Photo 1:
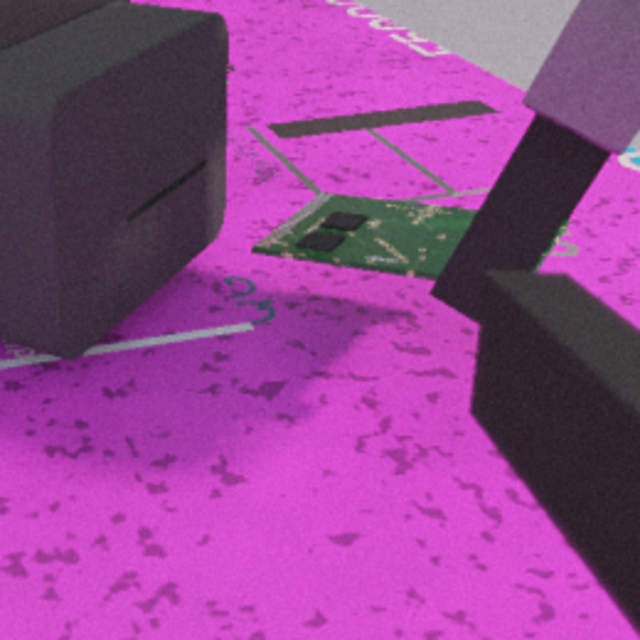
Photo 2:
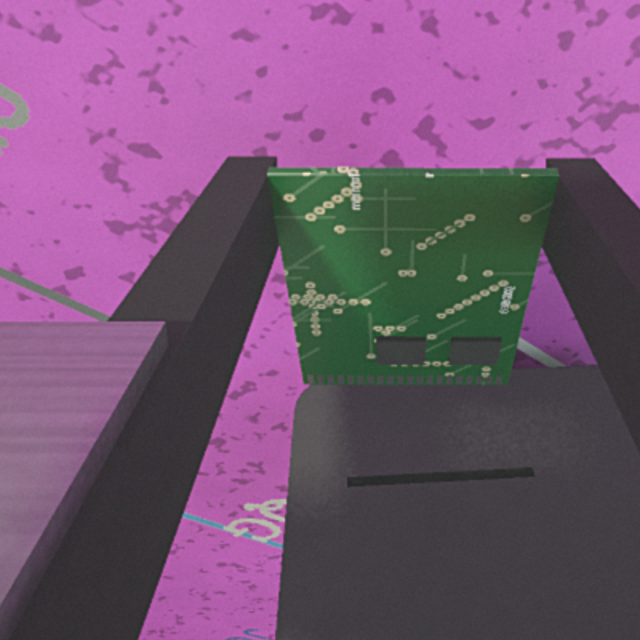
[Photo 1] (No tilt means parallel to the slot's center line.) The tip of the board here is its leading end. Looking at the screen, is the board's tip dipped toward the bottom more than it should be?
Yes

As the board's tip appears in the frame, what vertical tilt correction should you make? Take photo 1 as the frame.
Tip tilted up

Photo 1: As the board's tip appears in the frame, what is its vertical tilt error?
Tip tilted down

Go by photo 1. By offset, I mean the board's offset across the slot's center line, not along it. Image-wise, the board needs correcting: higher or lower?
Higher

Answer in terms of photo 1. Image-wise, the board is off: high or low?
Low

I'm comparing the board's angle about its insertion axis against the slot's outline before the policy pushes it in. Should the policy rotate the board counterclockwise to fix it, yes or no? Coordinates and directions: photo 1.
Yes.

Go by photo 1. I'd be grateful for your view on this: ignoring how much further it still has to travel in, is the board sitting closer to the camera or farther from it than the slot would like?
farther

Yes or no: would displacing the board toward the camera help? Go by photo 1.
Yes

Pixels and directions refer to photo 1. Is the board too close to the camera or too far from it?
Too far

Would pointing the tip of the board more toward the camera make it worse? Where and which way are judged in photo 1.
No

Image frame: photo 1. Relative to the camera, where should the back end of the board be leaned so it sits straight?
Away from the camera

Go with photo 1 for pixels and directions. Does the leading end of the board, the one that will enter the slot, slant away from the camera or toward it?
away
